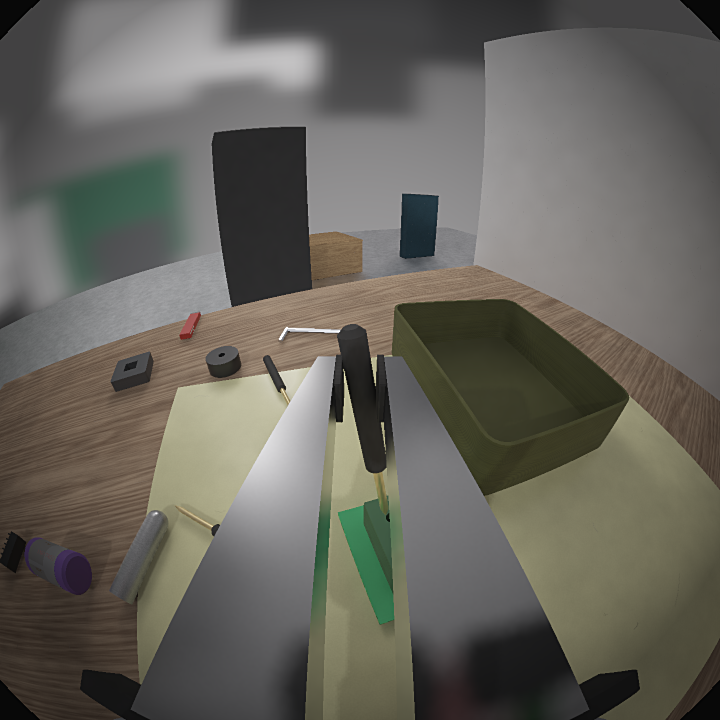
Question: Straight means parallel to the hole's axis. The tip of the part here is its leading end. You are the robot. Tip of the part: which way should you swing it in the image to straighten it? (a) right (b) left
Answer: b

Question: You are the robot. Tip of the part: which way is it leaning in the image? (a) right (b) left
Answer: a

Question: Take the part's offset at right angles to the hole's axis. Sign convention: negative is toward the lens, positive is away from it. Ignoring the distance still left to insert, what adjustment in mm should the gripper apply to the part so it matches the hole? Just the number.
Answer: 2.4

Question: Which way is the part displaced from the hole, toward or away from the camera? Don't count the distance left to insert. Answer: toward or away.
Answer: toward

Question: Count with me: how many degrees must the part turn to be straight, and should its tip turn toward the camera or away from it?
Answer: 4 degrees, away from the camera.

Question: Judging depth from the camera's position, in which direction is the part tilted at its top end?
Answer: Away from the camera's position

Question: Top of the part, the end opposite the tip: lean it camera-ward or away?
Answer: Camera-ward

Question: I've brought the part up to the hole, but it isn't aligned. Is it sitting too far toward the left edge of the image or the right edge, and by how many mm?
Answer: The left edge, 3.1 mm
